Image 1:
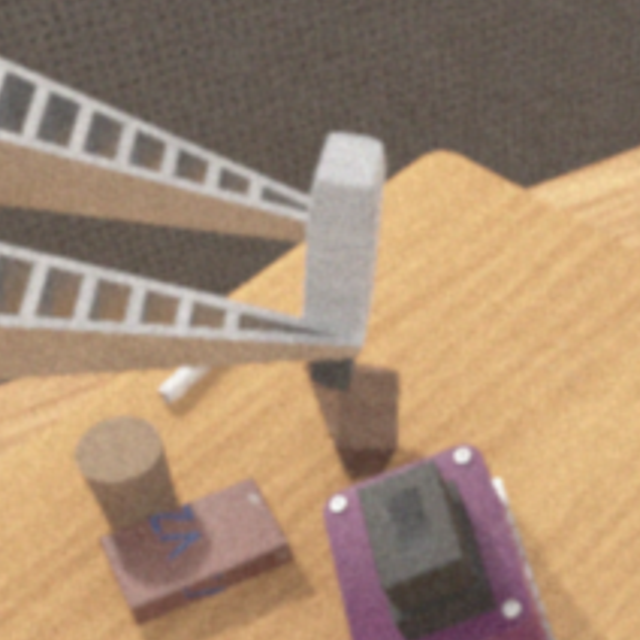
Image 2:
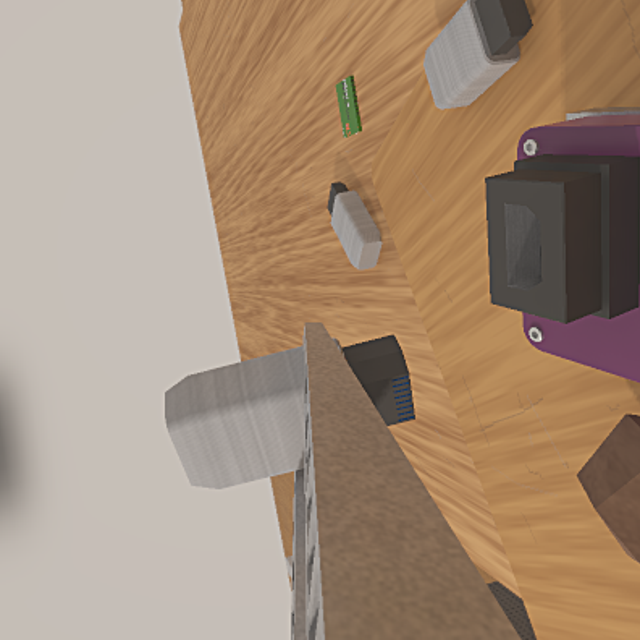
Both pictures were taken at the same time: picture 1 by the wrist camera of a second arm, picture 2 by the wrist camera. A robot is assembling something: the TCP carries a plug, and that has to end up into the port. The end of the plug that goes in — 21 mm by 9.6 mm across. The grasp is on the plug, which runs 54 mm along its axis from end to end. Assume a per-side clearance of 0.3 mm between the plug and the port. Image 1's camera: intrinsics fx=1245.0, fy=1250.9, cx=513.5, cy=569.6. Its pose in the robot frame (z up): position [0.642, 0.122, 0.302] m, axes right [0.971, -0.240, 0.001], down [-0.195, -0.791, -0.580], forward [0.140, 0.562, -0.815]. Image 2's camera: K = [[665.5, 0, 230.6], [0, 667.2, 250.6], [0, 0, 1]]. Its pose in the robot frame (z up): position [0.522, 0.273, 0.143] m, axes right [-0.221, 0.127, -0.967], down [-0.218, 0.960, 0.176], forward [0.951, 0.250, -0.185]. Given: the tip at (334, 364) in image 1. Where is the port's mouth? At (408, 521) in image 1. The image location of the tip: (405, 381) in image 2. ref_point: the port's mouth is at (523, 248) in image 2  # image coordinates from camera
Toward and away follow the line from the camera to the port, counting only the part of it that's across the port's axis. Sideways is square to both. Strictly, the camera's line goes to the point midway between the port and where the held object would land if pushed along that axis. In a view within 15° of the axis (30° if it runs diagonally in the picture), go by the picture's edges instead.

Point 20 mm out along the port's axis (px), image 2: (464, 267)
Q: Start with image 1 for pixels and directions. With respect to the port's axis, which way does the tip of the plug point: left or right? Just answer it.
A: Left
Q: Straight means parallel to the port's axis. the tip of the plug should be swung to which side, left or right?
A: right
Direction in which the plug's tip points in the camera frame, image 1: [-0.16, 0.71, 0.69]
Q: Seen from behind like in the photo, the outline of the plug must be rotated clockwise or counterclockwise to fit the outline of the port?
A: counterclockwise
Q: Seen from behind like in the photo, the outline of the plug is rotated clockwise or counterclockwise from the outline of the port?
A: clockwise
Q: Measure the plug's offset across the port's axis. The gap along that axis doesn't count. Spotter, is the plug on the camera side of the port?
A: No
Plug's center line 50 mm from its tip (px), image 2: (194, 435)
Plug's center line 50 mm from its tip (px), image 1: (348, 175)
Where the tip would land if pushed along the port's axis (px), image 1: (388, 460)
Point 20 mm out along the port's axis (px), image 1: (382, 478)
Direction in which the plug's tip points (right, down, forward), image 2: [0.97, -0.26, -0.04]
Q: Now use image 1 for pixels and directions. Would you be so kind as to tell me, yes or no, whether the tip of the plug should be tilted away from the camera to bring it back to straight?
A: Yes
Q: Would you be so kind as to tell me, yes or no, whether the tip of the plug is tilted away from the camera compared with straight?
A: No
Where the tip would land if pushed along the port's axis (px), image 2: (527, 333)
